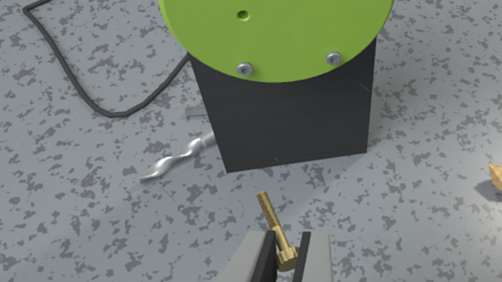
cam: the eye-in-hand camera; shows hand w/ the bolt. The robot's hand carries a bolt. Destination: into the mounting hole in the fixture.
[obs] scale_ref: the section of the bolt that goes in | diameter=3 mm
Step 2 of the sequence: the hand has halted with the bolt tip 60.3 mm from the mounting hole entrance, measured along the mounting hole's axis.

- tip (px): x=261, y=194
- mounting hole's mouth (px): x=243, y=15
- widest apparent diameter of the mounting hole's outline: 11 px
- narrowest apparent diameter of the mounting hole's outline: 8 px
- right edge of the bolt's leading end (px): x=266, y=192
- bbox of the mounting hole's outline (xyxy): [237, 11, 248, 20]
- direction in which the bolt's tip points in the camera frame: [-0.44, -0.72, 0.55]
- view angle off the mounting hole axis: 39°
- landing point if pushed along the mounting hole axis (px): x=247, y=43
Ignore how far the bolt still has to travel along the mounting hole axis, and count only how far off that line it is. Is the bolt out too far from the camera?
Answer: Yes
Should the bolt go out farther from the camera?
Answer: No
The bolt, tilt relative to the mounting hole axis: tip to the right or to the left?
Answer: left
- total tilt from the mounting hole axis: 15°
